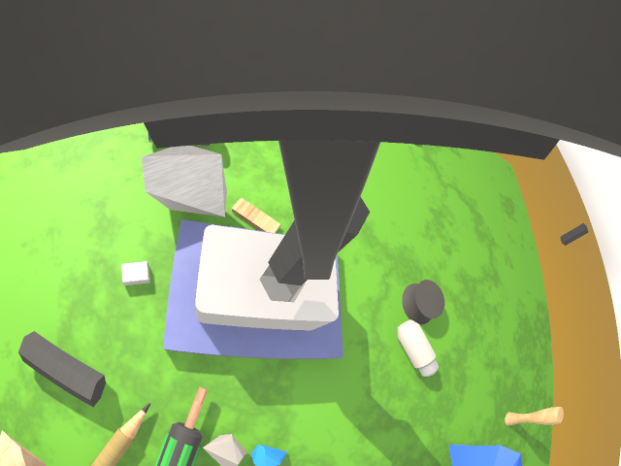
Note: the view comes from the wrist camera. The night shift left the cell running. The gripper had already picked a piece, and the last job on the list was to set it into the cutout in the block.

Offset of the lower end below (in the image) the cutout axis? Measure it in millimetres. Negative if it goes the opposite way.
-2.2
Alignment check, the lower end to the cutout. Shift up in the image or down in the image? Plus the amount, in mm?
down, 2.2 mm
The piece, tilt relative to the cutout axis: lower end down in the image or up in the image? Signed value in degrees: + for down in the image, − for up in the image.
0
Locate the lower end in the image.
[290, 265]
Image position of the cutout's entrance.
[282, 281]
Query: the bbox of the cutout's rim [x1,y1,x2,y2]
[260, 261, 303, 302]
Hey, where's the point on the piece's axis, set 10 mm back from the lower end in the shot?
[295, 259]
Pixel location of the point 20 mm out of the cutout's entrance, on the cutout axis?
[291, 271]
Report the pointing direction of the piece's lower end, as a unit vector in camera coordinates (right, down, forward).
[-0.35, 0.44, 0.83]
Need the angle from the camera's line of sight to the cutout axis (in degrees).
23°
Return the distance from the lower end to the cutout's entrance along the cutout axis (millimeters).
23.4 mm
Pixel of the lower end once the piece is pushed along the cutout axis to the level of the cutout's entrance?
[279, 277]
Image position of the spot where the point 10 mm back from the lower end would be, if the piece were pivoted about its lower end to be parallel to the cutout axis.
[295, 259]
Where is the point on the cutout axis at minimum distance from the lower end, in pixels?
[293, 269]
